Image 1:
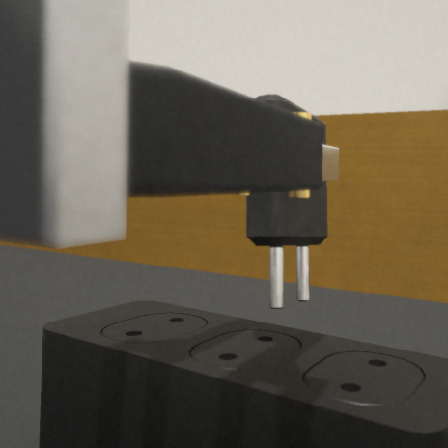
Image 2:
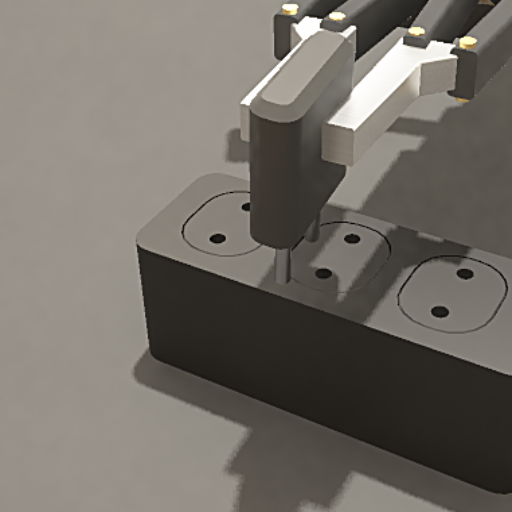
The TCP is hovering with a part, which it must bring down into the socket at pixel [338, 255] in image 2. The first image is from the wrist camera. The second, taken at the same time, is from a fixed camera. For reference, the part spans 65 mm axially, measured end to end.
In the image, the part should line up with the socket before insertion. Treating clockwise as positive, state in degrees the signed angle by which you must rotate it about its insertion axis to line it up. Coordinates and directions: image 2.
+3.0°

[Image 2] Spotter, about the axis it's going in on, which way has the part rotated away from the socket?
Counterclockwise

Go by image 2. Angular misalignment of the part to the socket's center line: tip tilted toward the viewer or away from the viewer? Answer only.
away

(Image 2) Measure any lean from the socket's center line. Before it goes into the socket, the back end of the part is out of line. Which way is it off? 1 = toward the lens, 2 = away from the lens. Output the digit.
1

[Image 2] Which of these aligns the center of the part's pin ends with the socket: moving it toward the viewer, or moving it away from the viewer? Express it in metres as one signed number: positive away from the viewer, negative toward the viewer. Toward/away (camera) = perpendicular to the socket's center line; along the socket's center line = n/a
0.0139

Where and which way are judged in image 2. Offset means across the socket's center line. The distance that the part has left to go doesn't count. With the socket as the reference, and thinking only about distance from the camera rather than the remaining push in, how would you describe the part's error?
Closer to the camera than the target

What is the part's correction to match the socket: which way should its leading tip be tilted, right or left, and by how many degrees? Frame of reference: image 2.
Right, 2.3 degrees

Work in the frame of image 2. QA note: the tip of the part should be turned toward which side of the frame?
Right

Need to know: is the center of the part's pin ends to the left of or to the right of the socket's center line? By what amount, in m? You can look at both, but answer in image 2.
left, 0.0118 m

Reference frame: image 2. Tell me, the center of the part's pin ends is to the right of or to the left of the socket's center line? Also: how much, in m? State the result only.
left, 0.0118 m
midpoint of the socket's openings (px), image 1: (247, 347)
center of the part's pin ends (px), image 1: (290, 304)
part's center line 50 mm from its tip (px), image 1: (289, 151)
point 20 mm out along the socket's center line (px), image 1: (249, 279)
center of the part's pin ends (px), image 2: (297, 258)
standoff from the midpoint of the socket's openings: 0.0096 m
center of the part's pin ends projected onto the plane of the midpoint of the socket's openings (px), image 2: (297, 285)
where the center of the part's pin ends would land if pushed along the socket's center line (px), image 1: (289, 334)

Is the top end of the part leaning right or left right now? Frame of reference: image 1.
Left

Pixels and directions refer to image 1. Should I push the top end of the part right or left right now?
Right
